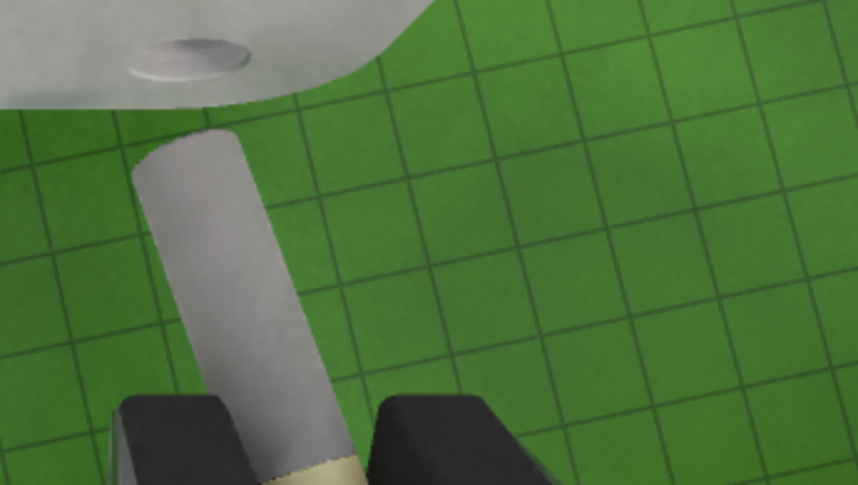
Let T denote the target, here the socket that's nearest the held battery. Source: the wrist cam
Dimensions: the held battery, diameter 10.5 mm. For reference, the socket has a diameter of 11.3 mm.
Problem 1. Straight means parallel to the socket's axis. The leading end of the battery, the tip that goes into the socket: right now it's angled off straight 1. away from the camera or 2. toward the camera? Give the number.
1

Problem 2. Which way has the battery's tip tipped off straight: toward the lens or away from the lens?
Away from the lens, by 4°.

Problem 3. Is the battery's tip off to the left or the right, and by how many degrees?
The left, 18°
